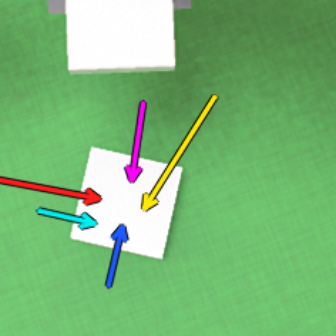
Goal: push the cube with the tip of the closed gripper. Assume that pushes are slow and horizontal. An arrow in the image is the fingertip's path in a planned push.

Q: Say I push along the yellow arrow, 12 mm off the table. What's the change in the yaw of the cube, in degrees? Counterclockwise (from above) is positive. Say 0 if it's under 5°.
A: -62
